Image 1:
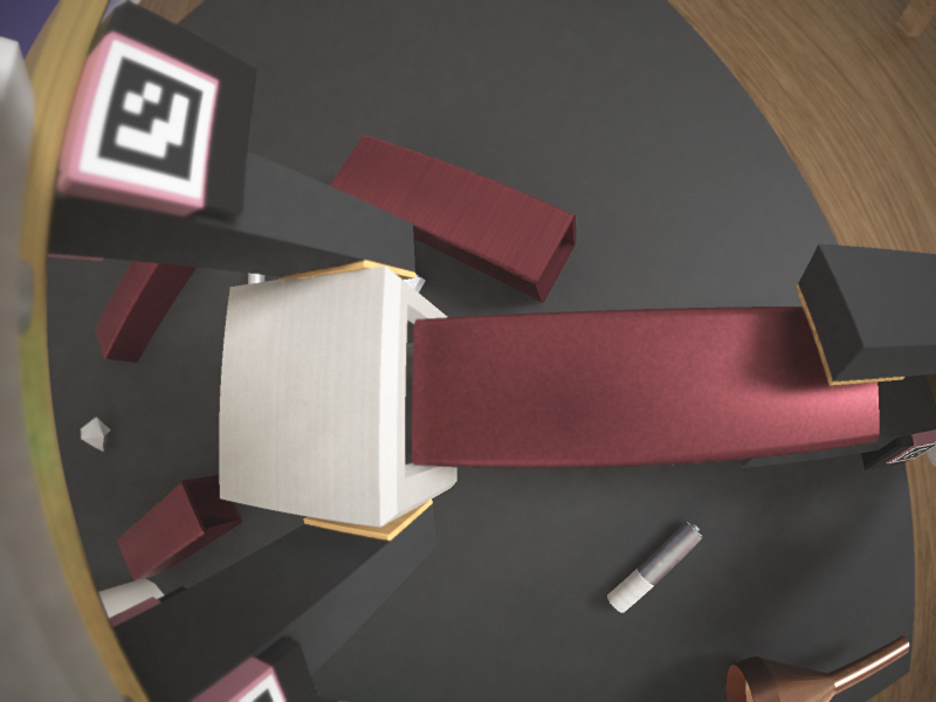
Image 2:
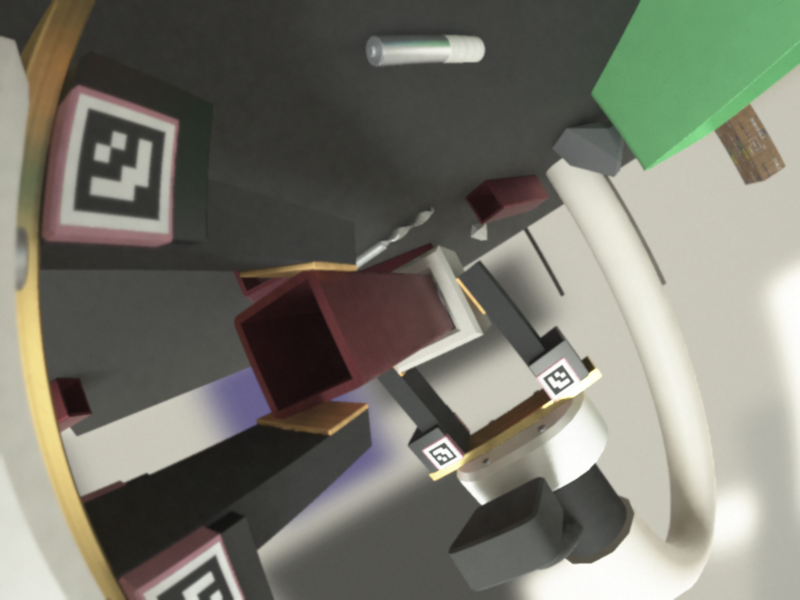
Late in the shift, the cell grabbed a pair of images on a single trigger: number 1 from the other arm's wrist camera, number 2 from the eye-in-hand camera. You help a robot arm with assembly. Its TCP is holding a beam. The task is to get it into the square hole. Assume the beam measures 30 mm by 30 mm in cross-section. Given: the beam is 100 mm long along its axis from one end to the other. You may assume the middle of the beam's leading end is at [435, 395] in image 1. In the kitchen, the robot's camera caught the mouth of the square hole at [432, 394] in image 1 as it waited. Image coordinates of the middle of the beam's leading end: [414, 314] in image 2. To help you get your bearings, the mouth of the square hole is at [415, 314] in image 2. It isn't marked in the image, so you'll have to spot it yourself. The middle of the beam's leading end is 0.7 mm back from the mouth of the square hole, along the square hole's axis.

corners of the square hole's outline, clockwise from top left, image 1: [410, 315], [450, 341], [449, 454], [408, 467]
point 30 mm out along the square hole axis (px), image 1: [564, 393]
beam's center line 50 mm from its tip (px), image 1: [656, 390]
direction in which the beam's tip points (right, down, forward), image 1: [-0.98, 0.03, 0.22]
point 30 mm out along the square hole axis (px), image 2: [393, 320]
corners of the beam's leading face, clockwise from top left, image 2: [376, 300], [427, 272], [455, 328], [402, 353]
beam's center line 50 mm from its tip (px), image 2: [373, 326]
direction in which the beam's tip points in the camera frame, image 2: [0.33, -0.05, 0.94]
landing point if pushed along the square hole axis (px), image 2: [415, 314]
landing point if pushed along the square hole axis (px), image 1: [432, 395]

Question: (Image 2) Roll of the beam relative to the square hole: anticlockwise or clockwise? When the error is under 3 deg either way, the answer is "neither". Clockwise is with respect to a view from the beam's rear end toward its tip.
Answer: neither

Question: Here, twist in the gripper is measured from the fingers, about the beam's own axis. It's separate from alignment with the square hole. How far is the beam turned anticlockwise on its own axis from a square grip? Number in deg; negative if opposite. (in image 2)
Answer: 23

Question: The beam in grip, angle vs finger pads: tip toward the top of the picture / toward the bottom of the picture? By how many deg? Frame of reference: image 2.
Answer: 0 deg
